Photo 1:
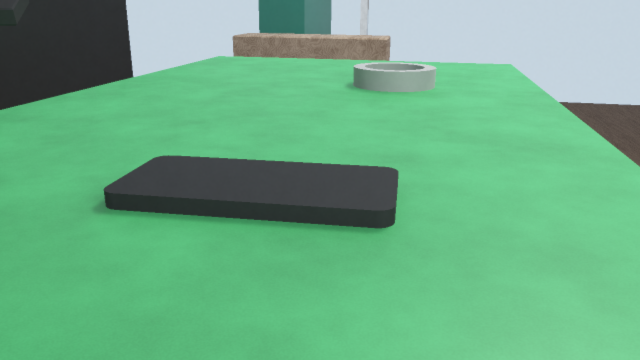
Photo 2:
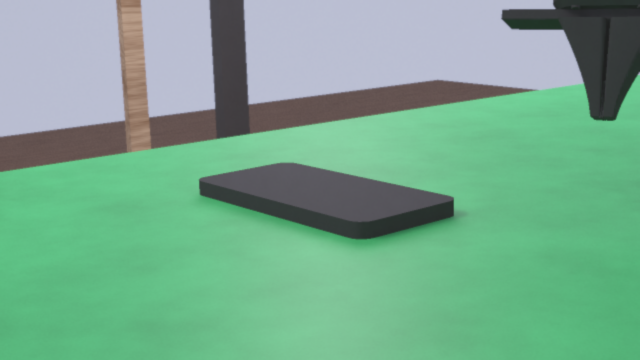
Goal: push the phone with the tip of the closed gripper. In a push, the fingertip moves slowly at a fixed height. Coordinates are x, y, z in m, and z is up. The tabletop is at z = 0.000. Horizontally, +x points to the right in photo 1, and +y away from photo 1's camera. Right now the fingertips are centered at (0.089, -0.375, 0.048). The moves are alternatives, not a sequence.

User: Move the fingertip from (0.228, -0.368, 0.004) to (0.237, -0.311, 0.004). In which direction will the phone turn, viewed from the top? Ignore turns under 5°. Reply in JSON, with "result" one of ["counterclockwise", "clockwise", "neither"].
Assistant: {"result": "counterclockwise"}

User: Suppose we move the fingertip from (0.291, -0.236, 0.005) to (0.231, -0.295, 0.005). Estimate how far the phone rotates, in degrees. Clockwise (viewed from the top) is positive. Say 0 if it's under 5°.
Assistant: 11

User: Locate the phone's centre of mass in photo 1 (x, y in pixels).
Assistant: (259, 186)

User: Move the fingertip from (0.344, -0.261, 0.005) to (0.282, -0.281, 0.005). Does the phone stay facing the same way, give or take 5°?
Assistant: Yes.

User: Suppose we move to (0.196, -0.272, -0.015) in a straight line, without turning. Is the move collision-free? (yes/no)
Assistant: no

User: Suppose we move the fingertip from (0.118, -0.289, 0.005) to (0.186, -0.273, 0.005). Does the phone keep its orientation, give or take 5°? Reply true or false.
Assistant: false

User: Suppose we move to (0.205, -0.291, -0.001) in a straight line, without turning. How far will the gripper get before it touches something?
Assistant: About 0.118 m

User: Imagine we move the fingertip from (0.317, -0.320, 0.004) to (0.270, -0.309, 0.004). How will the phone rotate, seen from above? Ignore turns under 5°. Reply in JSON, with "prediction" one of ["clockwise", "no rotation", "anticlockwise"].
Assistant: {"prediction": "no rotation"}

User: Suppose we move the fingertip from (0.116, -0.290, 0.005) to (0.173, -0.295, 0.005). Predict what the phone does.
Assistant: It slides along with almost no turn.

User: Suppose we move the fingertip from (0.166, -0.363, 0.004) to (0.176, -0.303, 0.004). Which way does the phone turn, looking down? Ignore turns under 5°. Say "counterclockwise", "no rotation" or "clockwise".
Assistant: clockwise
